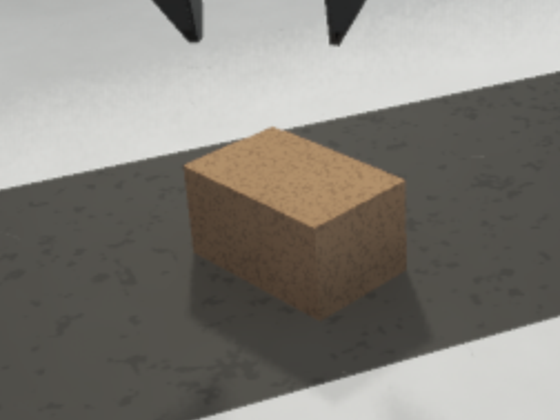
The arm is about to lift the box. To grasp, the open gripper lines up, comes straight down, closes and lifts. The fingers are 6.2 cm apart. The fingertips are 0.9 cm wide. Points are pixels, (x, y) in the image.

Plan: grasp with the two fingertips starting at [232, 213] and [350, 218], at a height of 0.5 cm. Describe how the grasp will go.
A finger hits the box on the way in.
